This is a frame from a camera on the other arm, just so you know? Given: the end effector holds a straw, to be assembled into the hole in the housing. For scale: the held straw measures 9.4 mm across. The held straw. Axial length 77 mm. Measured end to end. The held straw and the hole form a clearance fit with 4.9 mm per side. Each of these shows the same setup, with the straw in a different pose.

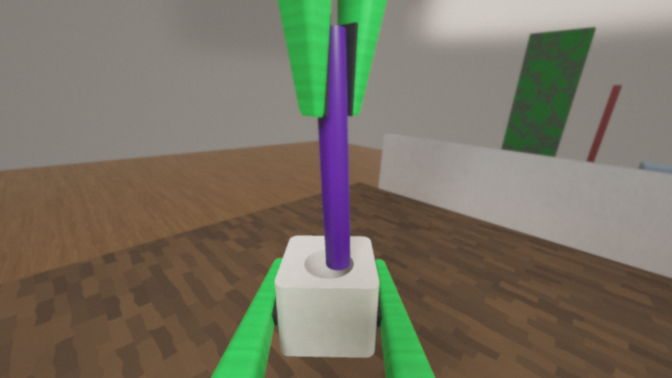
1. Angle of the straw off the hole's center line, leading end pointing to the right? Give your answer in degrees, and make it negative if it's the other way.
2

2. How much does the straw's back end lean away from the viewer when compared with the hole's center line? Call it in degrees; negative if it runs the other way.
0
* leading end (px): [338, 262]
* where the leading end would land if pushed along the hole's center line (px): [338, 268]
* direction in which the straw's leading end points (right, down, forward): [0.04, 0.95, 0.32]

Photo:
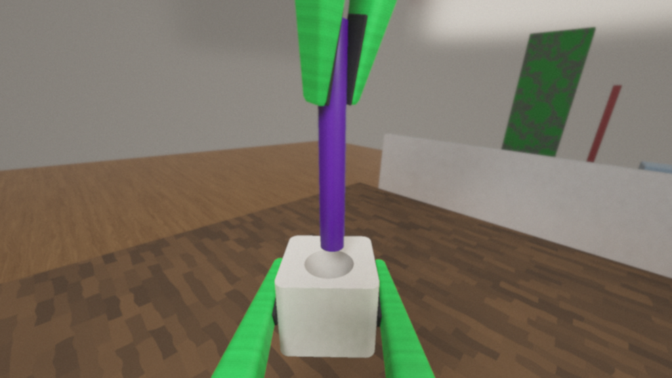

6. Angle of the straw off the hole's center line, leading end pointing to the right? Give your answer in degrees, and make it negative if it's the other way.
0

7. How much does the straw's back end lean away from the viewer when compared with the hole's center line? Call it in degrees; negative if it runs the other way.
0
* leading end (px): [332, 245]
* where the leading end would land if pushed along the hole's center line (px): [332, 258]
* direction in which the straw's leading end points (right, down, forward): [0.00, 0.95, 0.32]

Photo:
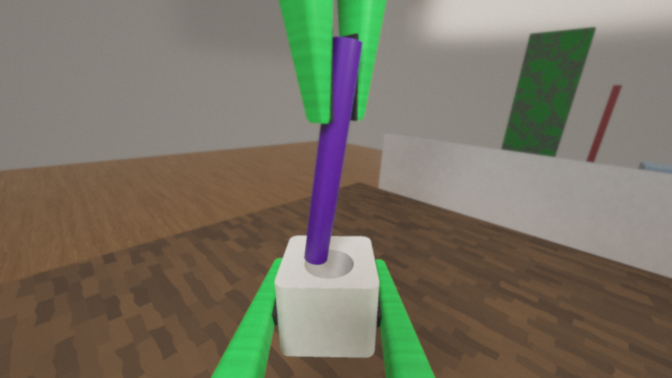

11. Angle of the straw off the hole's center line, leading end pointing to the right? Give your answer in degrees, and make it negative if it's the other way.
-8

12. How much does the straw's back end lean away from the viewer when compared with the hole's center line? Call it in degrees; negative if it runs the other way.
-3
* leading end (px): [315, 257]
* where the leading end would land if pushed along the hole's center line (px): [315, 259]
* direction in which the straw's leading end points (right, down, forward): [-0.15, 0.92, 0.35]

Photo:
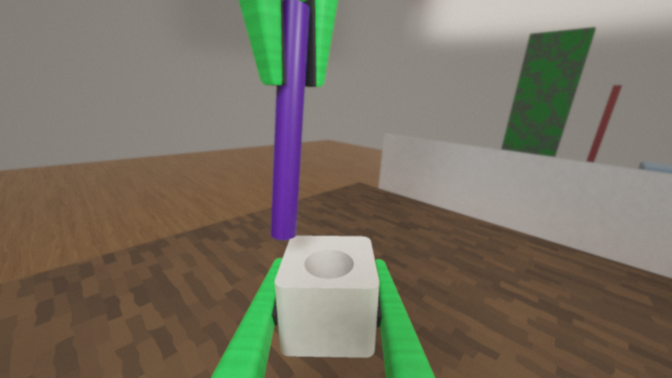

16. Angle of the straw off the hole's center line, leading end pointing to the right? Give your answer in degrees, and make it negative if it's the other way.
-6

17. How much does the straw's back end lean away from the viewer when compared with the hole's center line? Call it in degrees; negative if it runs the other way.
6
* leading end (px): [283, 234]
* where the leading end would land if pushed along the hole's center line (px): [285, 261]
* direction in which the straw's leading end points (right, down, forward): [-0.09, 0.97, 0.22]

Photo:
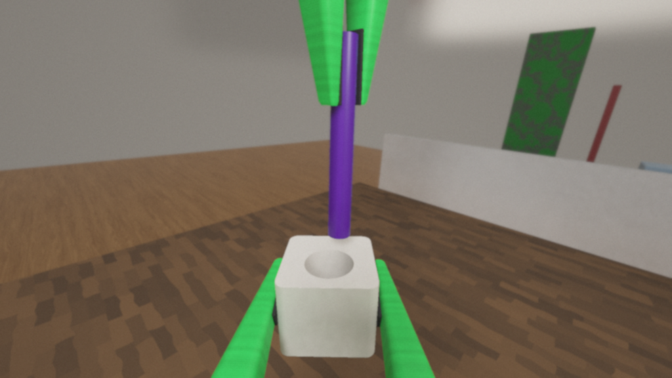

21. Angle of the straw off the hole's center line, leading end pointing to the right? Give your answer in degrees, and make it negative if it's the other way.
-1

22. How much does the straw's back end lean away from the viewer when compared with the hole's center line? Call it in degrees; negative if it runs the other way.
3
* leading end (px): [339, 234]
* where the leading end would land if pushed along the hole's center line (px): [338, 244]
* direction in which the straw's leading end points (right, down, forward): [-0.02, 0.96, 0.27]

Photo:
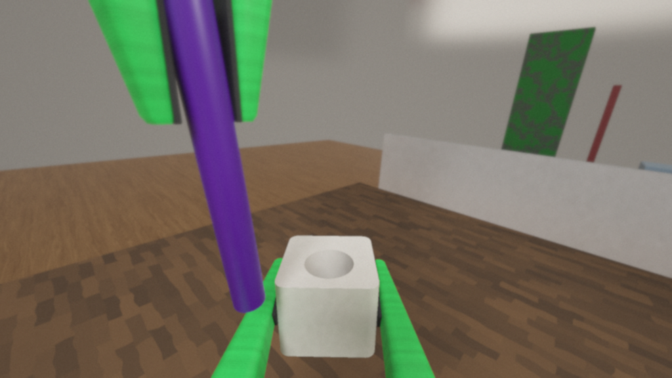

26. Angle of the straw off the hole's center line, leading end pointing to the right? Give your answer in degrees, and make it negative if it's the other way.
3

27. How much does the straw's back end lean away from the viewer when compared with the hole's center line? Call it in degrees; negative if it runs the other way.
-6
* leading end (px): [249, 299]
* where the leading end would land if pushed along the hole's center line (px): [250, 306]
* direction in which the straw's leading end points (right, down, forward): [0.02, 0.91, 0.42]

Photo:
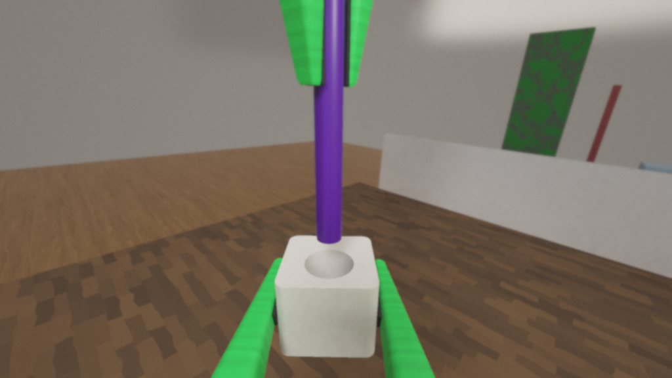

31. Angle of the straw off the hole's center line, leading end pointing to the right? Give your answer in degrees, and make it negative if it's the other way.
0

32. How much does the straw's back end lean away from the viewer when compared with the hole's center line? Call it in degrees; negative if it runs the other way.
0
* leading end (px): [329, 237]
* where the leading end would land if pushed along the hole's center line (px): [329, 262]
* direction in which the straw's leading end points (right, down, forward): [0.00, 0.95, 0.32]

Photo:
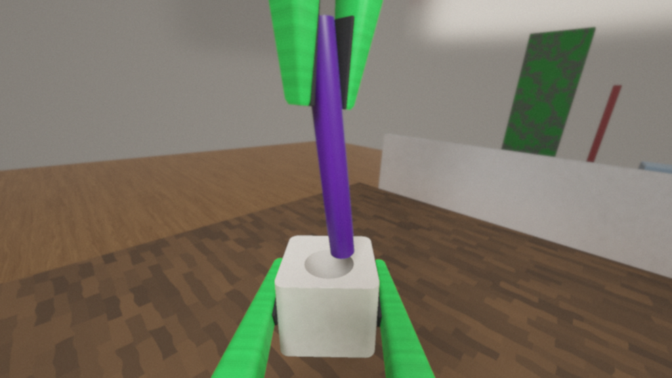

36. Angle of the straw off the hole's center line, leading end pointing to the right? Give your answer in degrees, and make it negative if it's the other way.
6

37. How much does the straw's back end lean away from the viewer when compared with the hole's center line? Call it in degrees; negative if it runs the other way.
-3
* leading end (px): [342, 251]
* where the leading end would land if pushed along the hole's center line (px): [342, 262]
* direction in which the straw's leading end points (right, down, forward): [0.10, 0.92, 0.37]
